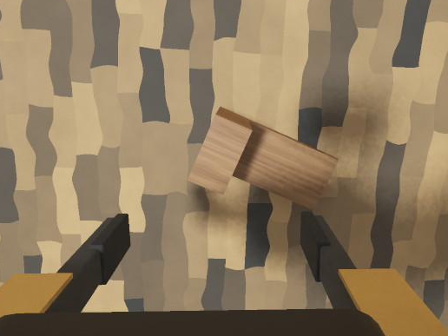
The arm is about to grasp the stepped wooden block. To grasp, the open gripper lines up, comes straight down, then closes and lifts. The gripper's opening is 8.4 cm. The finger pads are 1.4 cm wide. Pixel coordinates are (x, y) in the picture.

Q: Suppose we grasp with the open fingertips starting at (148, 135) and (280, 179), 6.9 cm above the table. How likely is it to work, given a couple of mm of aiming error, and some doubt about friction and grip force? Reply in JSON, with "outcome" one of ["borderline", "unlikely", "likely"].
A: {"outcome": "borderline"}
